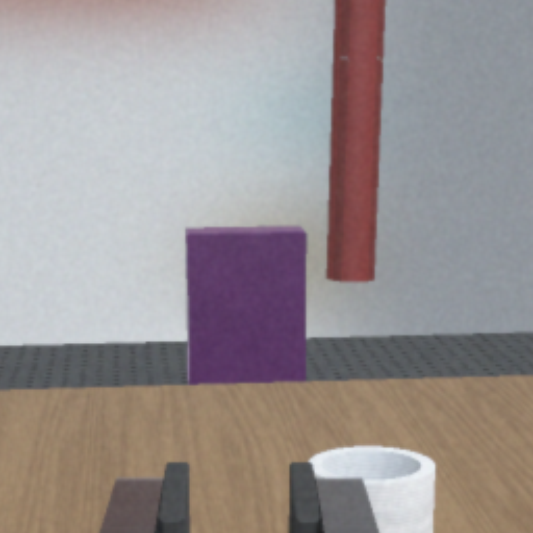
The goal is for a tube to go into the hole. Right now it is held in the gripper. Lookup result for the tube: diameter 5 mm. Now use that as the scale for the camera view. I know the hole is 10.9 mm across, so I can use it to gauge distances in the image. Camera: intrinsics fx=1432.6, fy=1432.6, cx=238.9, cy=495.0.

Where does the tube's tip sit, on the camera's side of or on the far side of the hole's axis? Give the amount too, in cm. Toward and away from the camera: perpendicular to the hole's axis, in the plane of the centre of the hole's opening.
Camera's side, 0.42 cm
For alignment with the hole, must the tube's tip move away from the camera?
Yes
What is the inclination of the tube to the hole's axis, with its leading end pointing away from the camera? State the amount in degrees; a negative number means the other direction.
-2
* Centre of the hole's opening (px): (371, 464)
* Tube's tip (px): (350, 278)
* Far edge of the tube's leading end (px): (350, 275)
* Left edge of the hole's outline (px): (321, 463)
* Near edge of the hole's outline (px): (371, 479)
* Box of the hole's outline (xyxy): [321, 450, 421, 479]
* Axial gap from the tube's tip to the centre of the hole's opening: 2.12 cm
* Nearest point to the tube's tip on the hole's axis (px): (375, 272)
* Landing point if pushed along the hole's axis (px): (347, 475)
